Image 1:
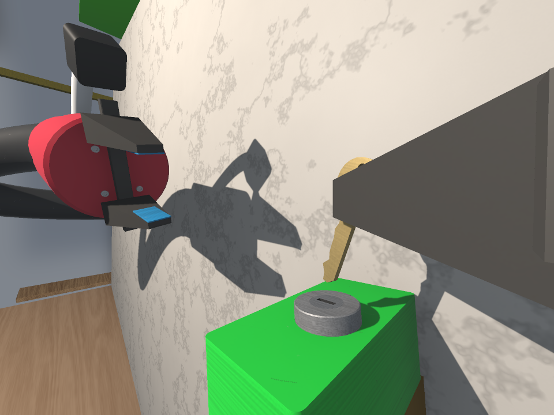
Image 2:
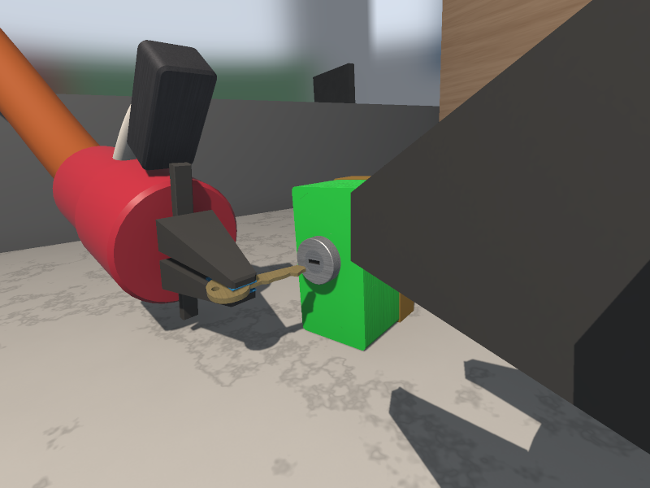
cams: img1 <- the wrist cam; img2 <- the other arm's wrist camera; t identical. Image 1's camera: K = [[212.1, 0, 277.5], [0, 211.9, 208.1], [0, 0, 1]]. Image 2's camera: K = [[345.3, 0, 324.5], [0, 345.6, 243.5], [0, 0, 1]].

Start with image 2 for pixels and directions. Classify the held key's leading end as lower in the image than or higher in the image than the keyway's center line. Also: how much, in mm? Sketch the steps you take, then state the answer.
Leading end at (304, 268), keyway at (314, 261)
Gap along the axis ≈ 8.5 mm
Pushed straight in, it lands at (314, 264)
Its miss has a component of 2.7 px toward the bottom of the picture
Scale that way ≈ 1.72 px/mm
Offset = 2.7 / 1.72 = 1.6 mm
Answer: Lower, 1.6 mm
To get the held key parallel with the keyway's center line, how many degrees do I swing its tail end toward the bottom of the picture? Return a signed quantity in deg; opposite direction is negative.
9
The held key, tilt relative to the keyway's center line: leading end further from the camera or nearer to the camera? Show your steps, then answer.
If it were straight, the held key would be seen about 46° from end-on
It's seen about 68° from end-on
Its tail end leans 68 - 46 = 22° further from the camera, so its leading end points nearer to the camera
Answer: Nearer
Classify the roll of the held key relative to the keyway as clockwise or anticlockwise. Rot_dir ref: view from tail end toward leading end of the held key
Clockwise
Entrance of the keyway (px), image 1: (326, 301)
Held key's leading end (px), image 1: (326, 280)
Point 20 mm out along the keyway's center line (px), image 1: (323, 254)
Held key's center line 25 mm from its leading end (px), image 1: (344, 228)
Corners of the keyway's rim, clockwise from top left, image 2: (308, 258), (319, 261), (319, 265), (308, 262)
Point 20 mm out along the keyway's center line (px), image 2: (290, 272)
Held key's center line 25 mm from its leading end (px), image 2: (262, 279)
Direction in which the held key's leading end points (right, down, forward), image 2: [0.87, -0.20, 0.44]
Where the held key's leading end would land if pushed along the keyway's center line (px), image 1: (327, 300)
